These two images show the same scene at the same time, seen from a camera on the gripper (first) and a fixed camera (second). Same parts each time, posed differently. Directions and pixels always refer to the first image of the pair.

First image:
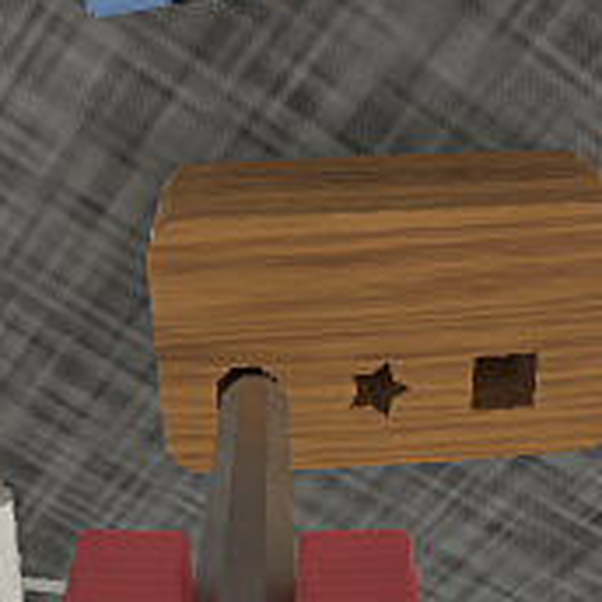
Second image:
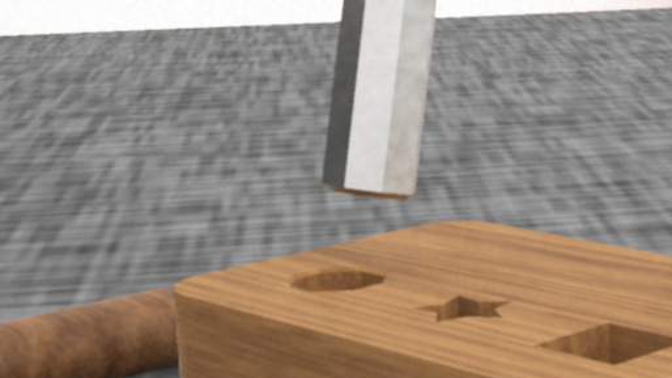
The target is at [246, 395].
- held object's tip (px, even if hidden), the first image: [254, 406]
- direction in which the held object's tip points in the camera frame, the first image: [0.01, -0.11, 0.99]
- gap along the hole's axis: 9.1 mm

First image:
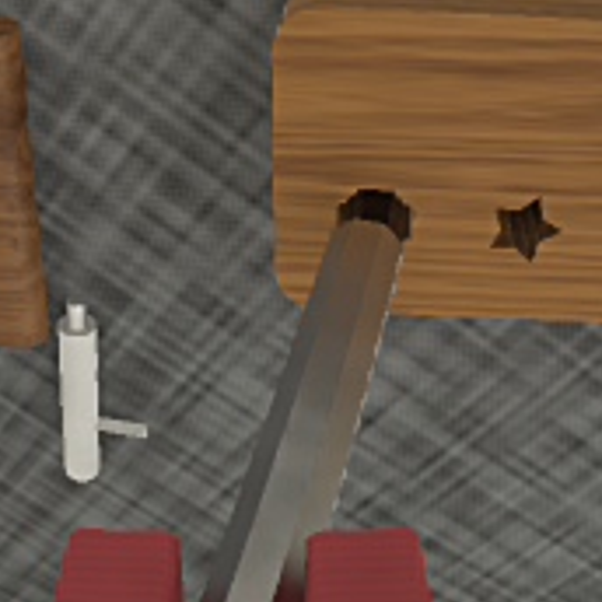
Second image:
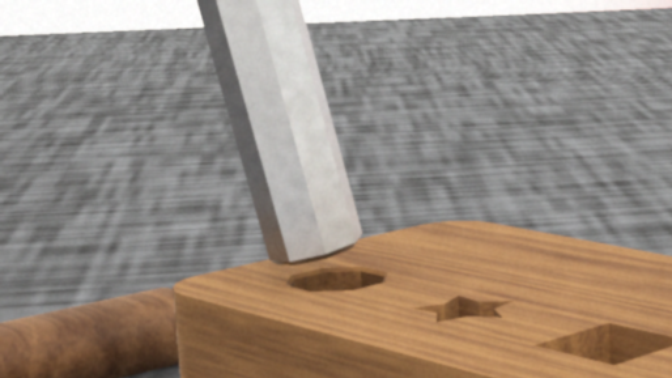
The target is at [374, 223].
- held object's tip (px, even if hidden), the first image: [366, 246]
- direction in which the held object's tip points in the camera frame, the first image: [0.26, -0.56, 0.79]
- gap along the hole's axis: 3.2 mm

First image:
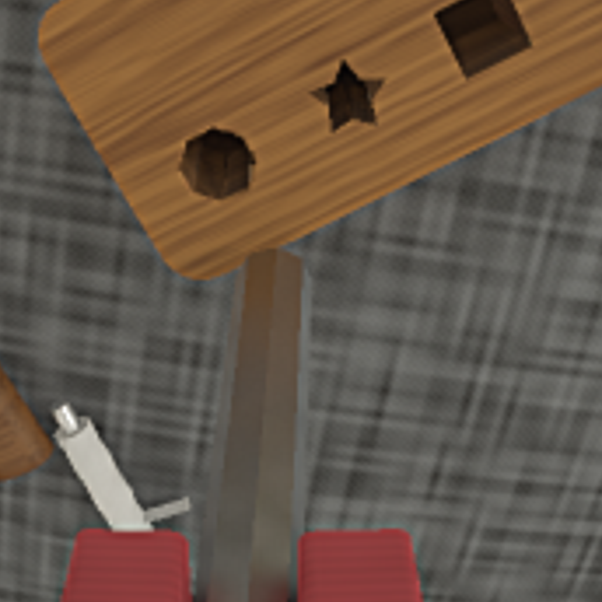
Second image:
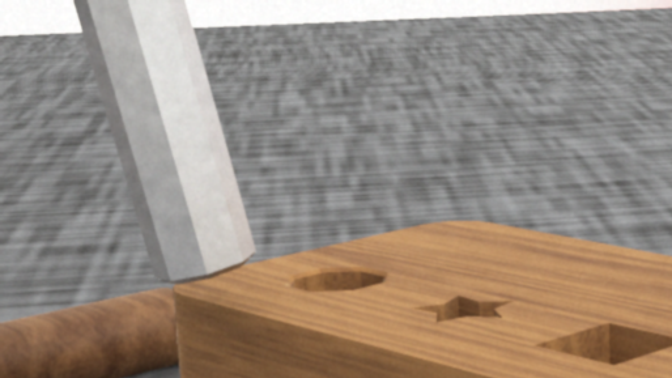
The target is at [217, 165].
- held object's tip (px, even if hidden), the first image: [274, 275]
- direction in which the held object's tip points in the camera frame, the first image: [0.05, -0.48, 0.88]
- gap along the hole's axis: 4.3 mm
